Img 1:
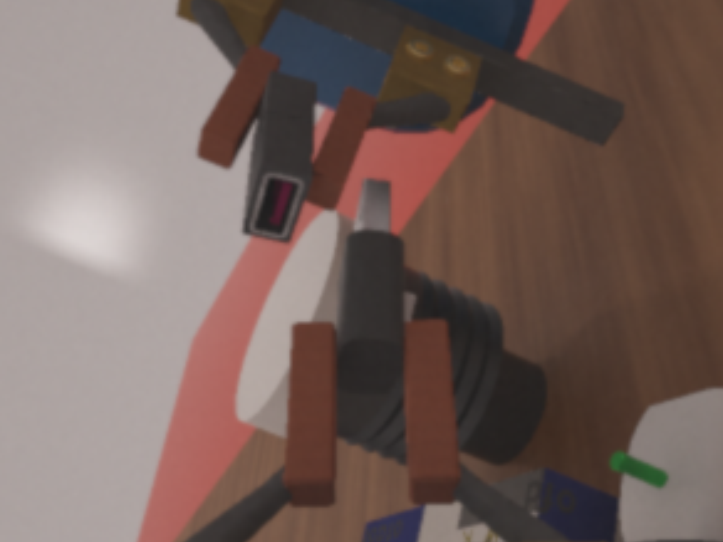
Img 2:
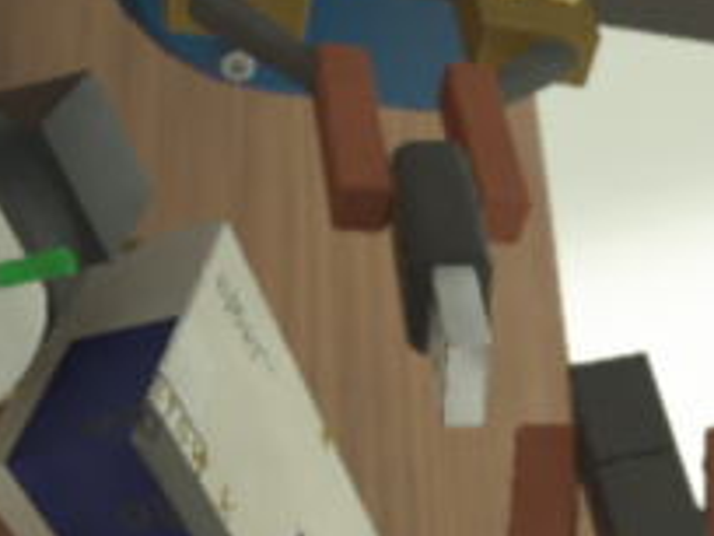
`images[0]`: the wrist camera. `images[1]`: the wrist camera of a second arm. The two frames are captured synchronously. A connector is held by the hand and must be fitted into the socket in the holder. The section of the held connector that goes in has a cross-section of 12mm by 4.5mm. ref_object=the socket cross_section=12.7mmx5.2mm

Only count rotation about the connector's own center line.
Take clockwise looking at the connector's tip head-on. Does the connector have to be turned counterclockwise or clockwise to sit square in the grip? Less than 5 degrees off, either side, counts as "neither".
clockwise
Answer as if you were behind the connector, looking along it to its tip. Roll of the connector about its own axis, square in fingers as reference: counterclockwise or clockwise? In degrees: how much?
8 degrees clockwise
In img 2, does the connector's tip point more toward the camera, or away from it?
toward
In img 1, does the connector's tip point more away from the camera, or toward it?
away
